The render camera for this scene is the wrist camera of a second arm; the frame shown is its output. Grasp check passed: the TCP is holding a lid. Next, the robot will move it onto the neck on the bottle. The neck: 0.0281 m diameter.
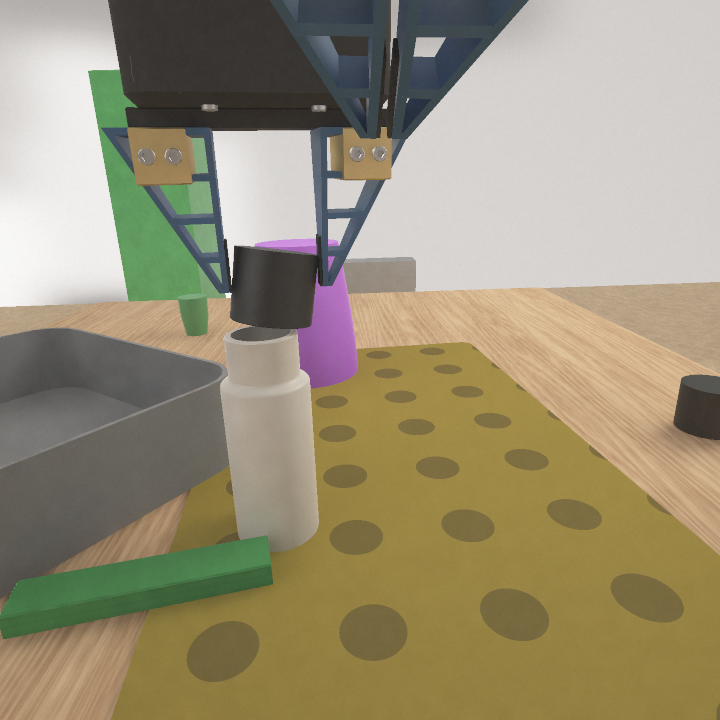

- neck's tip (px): [260, 332]
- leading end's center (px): [271, 321]
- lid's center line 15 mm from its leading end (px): [274, 283]
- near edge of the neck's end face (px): [261, 342]
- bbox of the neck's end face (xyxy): [225, 324, 295, 342]
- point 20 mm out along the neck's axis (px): [256, 281]
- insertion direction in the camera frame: [0.03, 0.95, 0.32]
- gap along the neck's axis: 2.9 mm
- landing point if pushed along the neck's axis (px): [271, 328]
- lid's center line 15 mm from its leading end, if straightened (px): [268, 283]

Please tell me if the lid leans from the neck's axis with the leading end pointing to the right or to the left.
left

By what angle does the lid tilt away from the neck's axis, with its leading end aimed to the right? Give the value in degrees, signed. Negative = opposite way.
-9

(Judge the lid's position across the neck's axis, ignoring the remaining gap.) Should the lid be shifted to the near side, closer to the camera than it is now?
Yes

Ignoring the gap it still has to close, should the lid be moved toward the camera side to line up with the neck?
Yes

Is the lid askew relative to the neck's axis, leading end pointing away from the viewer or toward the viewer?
toward

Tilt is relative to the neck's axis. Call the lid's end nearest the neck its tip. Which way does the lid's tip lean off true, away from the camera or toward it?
Toward
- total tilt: 10°
